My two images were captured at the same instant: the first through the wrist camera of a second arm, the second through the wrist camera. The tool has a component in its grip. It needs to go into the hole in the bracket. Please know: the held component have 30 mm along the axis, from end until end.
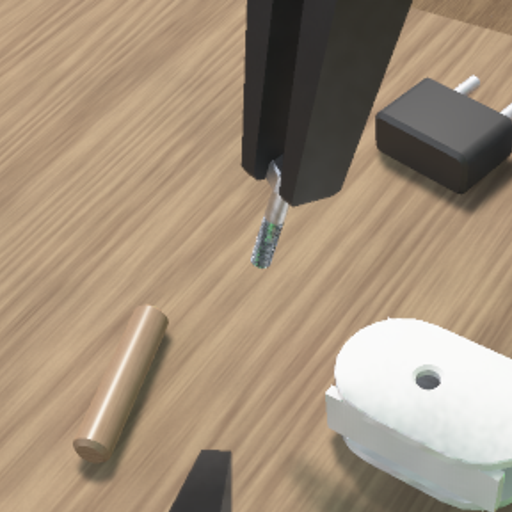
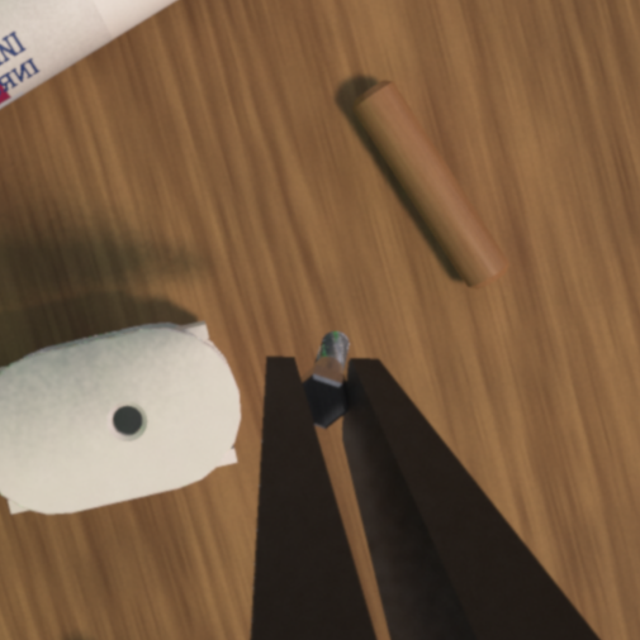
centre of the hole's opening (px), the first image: (428, 377)
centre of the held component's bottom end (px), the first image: (260, 261)
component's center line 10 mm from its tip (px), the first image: (269, 231)
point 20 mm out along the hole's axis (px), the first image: (431, 322)
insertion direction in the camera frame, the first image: [0.07, 0.59, 0.80]
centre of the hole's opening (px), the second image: (127, 421)
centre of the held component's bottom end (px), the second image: (335, 343)
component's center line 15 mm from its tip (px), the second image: (328, 370)
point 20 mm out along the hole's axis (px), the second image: (120, 438)
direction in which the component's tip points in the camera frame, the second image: [0.21, -0.28, 0.94]
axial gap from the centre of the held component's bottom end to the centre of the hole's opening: 26 mm
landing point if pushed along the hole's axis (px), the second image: (316, 334)
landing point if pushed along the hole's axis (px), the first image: (270, 333)
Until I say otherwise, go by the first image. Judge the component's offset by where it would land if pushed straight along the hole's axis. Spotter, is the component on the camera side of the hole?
No
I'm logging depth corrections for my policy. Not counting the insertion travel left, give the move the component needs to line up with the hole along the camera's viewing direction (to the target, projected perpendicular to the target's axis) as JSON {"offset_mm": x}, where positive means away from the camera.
{"offset_mm": -17}
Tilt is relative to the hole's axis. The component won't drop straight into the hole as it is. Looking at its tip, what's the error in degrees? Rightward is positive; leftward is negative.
-18°
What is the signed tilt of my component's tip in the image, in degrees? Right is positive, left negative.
-18°
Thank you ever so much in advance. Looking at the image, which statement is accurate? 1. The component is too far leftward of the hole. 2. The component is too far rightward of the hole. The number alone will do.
1
